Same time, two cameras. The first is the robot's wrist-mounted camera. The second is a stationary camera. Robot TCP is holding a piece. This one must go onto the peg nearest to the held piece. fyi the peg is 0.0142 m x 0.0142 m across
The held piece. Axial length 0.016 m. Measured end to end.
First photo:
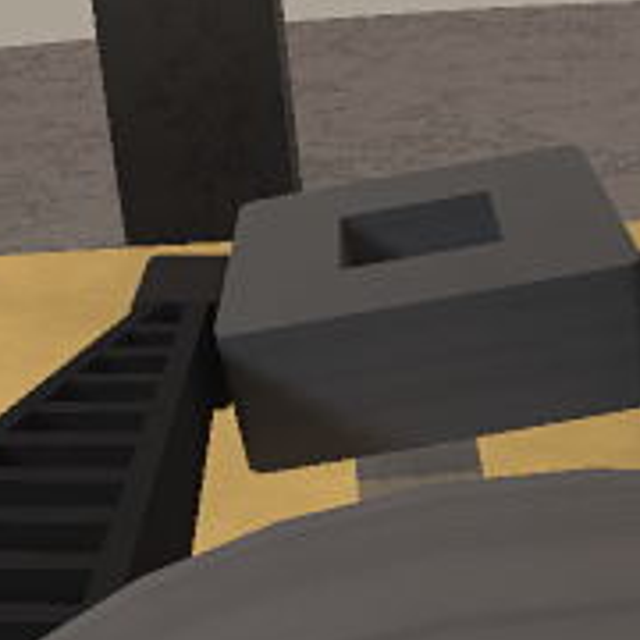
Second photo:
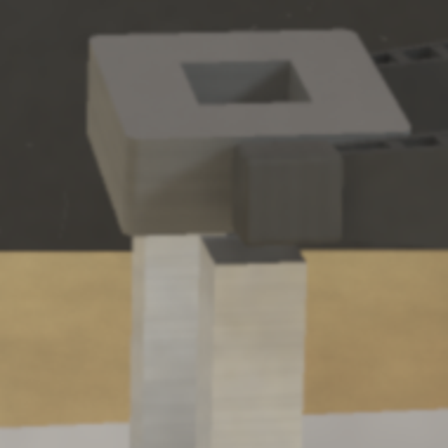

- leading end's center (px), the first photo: [441, 356]
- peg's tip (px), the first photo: [416, 447]
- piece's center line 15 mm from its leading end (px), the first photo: [418, 234]
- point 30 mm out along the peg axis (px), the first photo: [396, 201]
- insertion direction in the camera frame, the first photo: [0.09, 0.92, 0.37]
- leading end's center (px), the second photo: [240, 177]
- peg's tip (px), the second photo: [252, 249]
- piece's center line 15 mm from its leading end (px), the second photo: [245, 86]
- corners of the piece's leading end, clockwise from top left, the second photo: [85, 128], [347, 121], [406, 229], [124, 237]
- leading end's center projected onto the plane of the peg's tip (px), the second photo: [239, 241]
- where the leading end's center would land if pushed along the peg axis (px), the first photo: [446, 438]

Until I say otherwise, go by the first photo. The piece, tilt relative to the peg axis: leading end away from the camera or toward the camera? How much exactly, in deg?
0°

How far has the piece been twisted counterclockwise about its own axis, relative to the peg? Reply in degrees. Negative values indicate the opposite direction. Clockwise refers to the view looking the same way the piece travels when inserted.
0

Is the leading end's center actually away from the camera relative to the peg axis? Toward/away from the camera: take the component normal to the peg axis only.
yes

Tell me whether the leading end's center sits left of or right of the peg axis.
right

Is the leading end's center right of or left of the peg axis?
right

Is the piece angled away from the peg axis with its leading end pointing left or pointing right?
right

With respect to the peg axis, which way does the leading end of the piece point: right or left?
right
